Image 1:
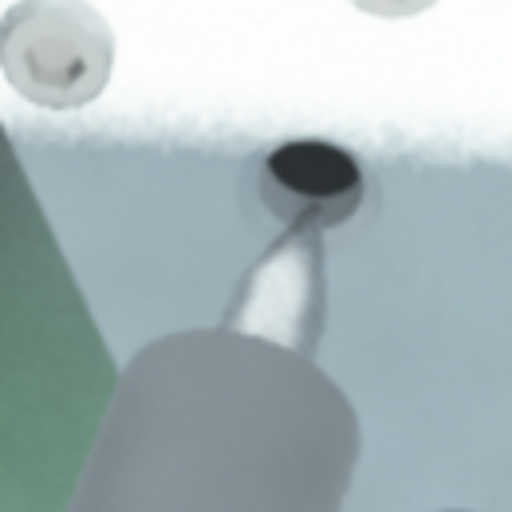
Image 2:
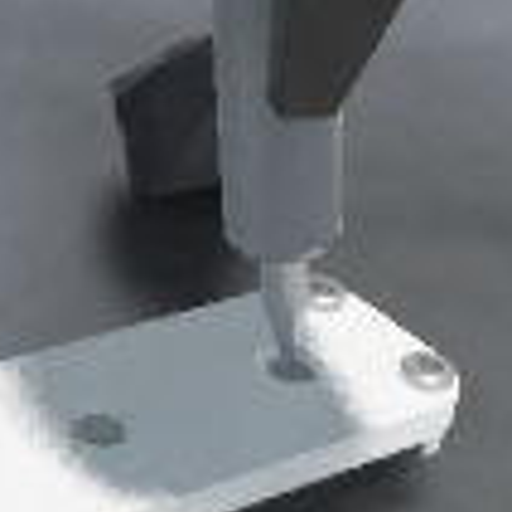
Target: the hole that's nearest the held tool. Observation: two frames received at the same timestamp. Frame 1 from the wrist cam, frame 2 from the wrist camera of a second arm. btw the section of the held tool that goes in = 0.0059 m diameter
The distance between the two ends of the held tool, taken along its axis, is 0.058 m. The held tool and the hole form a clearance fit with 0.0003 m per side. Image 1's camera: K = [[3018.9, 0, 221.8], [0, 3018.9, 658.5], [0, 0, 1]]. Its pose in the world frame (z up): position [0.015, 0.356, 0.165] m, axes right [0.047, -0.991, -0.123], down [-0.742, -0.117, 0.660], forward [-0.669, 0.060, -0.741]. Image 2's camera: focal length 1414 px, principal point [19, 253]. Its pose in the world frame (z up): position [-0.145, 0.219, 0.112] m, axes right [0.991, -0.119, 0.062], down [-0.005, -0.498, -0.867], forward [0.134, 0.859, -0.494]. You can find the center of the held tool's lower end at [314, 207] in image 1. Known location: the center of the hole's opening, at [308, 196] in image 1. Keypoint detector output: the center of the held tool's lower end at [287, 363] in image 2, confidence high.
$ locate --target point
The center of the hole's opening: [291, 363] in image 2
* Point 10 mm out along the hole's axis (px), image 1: [290, 291]
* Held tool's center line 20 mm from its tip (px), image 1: [231, 442]
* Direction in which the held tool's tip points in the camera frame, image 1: [0.25, -0.75, 0.61]
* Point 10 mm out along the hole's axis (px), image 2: [303, 296]
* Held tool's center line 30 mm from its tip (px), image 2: [279, 142]
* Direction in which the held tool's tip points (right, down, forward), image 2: [0.11, 0.91, 0.40]
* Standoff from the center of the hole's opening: 0.2 mm
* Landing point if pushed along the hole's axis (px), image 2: [287, 365]
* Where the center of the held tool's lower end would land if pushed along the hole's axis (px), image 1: [315, 205]

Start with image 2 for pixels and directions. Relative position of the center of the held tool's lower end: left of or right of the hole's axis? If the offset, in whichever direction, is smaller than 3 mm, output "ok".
ok

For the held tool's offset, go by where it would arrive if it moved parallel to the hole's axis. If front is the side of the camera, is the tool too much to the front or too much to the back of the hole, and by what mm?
Too much to the front, 0.6 mm.

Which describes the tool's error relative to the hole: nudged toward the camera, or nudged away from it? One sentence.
It's nudged toward the camera.

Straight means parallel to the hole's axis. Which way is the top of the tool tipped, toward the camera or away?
away

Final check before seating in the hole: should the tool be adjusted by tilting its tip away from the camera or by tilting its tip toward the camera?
It should be adjusted by tilting its tip 3° away from the camera.

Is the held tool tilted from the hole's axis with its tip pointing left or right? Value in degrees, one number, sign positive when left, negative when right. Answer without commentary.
-11
